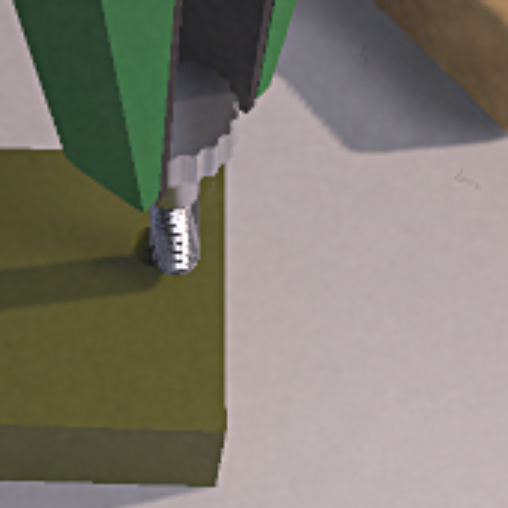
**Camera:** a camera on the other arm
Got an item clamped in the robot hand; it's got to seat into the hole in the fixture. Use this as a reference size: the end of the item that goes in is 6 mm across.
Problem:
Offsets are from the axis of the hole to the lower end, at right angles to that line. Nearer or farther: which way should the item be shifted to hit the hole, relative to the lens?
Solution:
Farther
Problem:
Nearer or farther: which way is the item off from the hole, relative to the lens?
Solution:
Nearer
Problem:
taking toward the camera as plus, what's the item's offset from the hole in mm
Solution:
+3 mm
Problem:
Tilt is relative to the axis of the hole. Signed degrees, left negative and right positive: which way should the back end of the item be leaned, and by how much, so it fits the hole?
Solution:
+3°
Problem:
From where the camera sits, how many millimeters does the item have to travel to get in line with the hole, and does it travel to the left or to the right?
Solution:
3 mm, to the left
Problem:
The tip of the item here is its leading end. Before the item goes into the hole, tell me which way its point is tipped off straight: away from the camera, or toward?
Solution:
Toward
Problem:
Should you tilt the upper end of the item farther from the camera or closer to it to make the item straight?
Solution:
closer
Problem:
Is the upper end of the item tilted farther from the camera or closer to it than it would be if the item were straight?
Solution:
farther
